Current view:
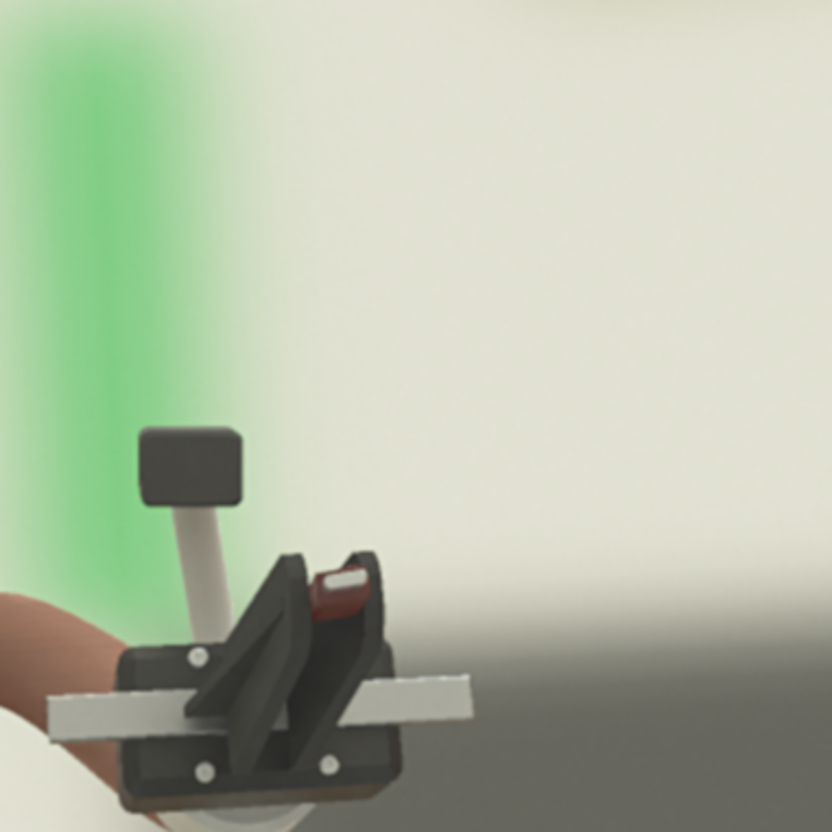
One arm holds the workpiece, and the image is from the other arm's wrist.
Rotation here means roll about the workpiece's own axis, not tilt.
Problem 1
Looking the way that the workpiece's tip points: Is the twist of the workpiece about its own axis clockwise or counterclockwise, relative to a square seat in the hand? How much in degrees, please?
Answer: 6.6 deg clockwise
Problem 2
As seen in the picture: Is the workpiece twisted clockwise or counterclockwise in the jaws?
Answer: Counterclockwise
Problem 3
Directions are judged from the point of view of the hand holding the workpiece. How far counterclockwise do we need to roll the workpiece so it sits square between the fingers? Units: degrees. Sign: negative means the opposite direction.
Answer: 6.6
